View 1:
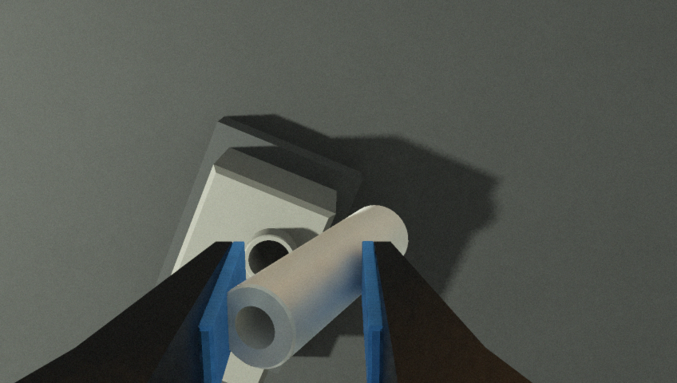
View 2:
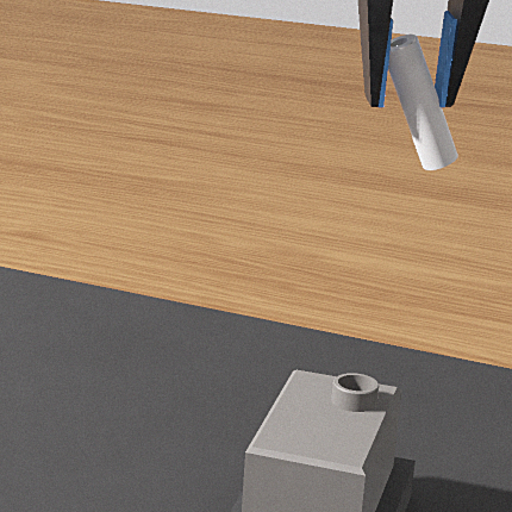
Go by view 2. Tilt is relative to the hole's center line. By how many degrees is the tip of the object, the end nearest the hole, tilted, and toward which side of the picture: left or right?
23° to the right

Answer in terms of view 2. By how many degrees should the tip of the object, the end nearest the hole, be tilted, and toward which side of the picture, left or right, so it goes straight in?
23° to the left

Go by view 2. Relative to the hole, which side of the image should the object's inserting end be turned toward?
Left

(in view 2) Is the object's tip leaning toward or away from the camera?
It's leaning away from the camera.

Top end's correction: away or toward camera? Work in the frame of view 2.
away

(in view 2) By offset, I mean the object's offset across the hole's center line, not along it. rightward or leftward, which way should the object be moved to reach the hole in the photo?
leftward

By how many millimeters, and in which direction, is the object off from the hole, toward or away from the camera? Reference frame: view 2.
36.5 mm away from the camera

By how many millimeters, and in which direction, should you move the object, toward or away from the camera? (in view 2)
36.5 mm toward the camera

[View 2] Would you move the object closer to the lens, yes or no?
Yes
